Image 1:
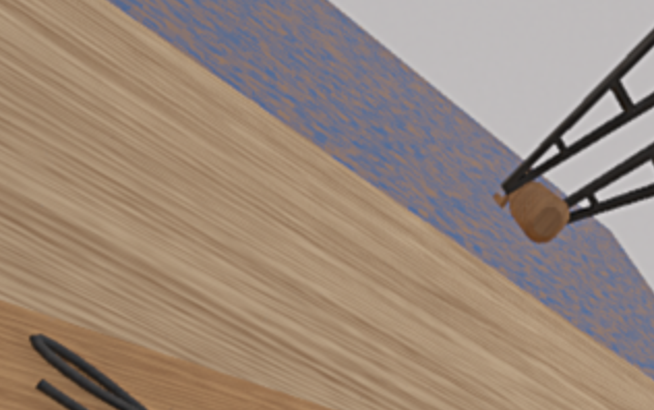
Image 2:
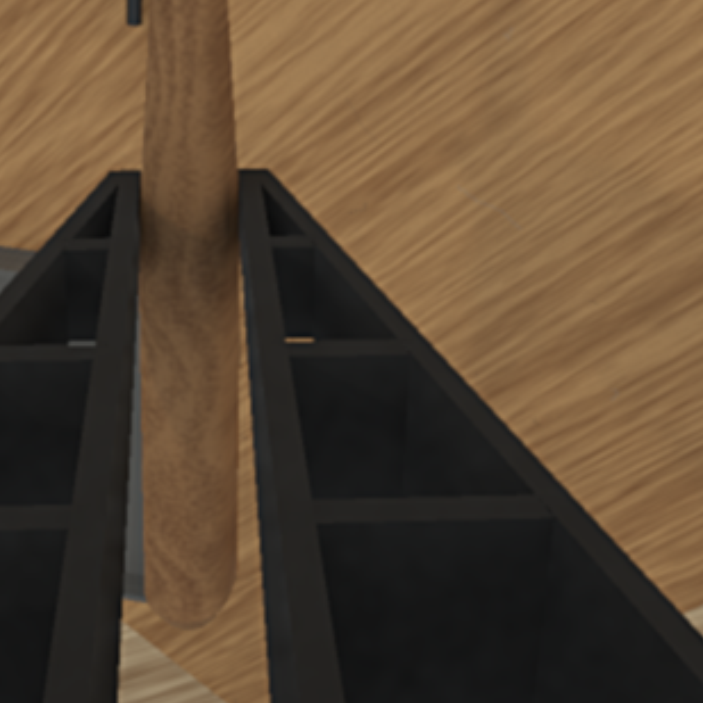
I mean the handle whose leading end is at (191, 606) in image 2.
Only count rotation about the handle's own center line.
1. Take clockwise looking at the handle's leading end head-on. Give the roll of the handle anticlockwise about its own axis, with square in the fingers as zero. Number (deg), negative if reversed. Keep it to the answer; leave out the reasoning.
+17
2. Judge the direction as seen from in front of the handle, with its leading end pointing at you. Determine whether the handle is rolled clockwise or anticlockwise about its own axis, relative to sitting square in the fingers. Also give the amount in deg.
Anticlockwise, 17°
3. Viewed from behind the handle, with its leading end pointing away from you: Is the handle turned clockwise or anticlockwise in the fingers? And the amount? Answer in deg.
Clockwise, 17°
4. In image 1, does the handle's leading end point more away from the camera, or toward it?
Toward
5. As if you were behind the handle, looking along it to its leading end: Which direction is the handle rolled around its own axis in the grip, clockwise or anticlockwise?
Clockwise
